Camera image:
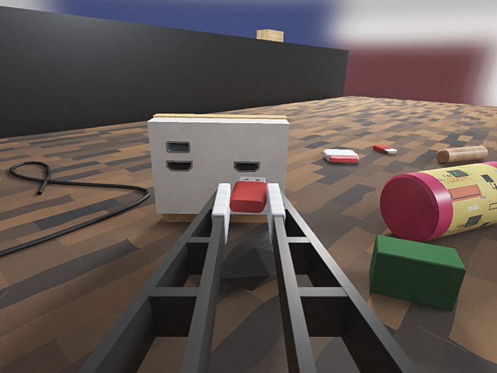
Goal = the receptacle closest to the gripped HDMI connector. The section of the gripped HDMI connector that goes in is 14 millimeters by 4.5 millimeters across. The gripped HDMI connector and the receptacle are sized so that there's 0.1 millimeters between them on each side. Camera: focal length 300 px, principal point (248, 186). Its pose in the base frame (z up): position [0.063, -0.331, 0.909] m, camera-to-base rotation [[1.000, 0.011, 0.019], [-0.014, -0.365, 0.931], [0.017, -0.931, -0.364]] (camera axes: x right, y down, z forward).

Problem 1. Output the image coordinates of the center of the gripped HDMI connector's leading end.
(252, 180)
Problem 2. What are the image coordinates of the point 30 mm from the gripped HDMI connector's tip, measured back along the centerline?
(246, 205)
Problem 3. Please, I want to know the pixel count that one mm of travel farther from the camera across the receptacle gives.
1.5
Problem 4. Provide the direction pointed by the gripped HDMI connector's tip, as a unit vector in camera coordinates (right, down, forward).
[0.11, -0.42, 0.90]
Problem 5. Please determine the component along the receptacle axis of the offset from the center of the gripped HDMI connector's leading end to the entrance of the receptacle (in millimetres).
21.0 mm
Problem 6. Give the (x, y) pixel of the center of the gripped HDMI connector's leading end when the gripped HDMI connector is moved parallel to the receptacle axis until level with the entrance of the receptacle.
(252, 168)
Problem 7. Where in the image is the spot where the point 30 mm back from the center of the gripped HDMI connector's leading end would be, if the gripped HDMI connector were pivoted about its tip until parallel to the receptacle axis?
(254, 202)
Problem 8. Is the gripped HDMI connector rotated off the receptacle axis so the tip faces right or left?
Right
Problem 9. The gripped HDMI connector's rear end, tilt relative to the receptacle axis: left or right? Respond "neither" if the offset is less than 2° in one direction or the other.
Left
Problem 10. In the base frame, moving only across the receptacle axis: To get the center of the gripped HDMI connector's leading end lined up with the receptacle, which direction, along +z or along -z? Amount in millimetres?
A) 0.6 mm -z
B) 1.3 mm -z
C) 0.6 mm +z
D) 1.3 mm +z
D
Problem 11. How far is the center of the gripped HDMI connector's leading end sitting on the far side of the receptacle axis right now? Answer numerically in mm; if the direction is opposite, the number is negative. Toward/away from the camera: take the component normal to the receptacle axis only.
1.6
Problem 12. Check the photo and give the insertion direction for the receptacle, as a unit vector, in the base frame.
[0.00, 1.00, 0.00]
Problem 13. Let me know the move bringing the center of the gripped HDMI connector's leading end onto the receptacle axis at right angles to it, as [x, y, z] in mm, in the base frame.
[-3.4, 0.0, 1.3]
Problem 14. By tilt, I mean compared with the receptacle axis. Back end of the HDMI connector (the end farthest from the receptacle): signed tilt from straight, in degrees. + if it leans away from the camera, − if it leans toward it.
3°
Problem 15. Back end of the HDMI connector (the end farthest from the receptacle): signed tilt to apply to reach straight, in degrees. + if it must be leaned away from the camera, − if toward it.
-3°
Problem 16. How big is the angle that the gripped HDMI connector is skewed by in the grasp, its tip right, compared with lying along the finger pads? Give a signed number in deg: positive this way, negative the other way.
6
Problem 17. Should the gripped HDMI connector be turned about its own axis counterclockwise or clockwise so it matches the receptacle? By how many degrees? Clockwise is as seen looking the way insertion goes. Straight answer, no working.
Clockwise, 1°
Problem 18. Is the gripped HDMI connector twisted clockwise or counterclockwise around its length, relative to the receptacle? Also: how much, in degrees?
Counterclockwise, 1°
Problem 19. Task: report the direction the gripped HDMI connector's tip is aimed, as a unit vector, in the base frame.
[0.12, 0.99, 0.06]
